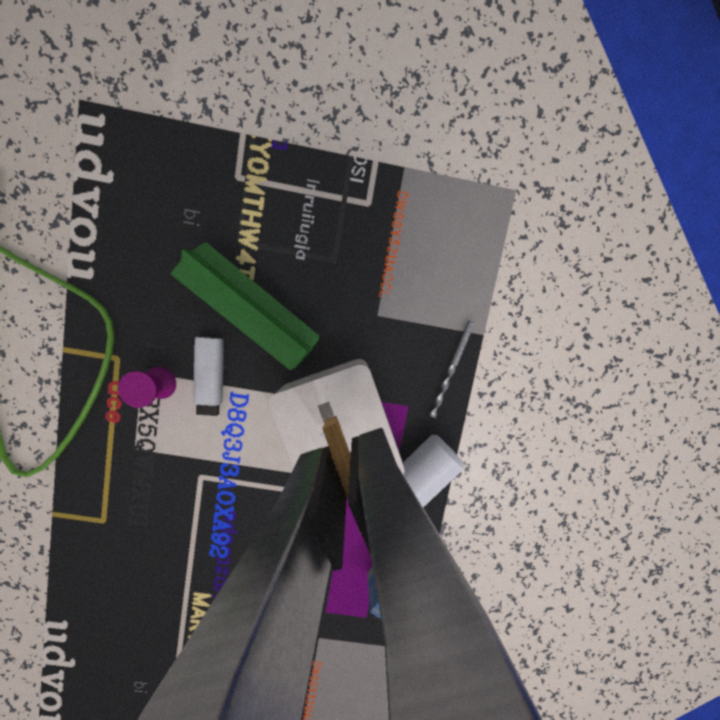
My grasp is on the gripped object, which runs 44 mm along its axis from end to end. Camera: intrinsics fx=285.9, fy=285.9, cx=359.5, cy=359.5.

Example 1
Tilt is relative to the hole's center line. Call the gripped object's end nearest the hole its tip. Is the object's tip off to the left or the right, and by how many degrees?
The left, 2°
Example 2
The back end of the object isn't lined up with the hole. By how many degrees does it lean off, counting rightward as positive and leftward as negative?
+2°
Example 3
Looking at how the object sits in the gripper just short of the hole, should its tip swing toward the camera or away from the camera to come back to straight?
Its tip should swing 15° toward the camera.
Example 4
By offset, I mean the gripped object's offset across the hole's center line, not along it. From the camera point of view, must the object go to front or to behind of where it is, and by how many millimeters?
To behind, 2.0 mm
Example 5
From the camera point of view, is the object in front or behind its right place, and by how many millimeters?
In front, 2.0 mm
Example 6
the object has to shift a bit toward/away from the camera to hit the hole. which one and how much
away, 2.0 mm
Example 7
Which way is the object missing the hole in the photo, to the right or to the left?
It's missing it to the right.
